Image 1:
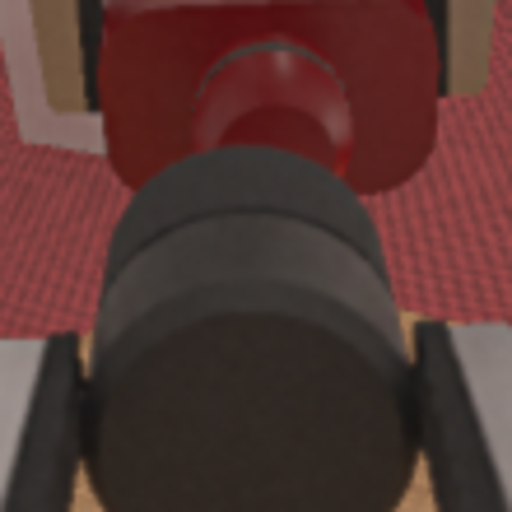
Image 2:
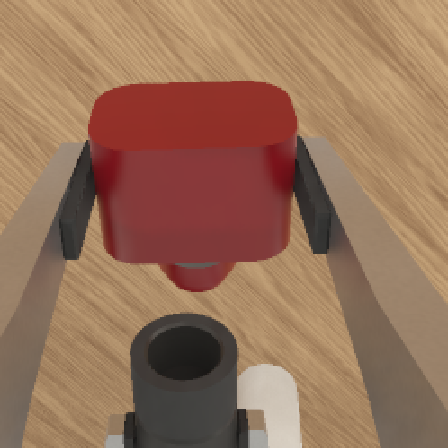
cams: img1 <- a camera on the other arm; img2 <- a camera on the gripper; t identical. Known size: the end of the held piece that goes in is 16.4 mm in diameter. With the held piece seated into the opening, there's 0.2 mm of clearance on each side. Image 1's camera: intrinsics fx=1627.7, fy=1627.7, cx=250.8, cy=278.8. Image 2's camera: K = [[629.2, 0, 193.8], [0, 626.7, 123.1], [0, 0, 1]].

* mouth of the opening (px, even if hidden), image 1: (245,279)
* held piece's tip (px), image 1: (275,159)
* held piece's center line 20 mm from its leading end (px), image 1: (267,79)
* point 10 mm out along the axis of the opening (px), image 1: (243,236)
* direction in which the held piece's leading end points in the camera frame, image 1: [0.03, 0.51, -0.86]
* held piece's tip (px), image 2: (197,270)
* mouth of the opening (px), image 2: (184,349)
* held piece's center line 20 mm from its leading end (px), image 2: (195,194)
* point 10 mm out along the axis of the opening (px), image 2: (182,315)
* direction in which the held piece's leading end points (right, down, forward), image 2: [0.03, 0.86, 0.52]
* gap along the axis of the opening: 23.9 mm
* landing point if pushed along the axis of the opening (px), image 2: (199,357)
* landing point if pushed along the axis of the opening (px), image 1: (283,251)
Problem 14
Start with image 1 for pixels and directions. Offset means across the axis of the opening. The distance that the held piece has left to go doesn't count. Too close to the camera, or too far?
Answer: Too close.
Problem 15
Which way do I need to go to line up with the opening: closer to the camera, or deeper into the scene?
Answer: Deeper into the scene.
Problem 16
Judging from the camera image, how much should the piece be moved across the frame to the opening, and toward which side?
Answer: 3.5 mm toward the left
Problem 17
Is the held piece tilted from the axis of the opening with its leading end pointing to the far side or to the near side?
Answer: far side
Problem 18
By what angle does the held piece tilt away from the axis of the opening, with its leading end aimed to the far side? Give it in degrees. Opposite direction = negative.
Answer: 7.2
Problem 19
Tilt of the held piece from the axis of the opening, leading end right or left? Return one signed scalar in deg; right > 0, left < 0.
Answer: 0.4
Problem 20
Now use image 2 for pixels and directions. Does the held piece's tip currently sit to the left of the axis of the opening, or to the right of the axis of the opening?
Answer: right
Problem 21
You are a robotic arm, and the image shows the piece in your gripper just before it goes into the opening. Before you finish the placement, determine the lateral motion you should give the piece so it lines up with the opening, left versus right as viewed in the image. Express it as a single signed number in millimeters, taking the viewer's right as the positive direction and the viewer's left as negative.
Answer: -3.4 mm
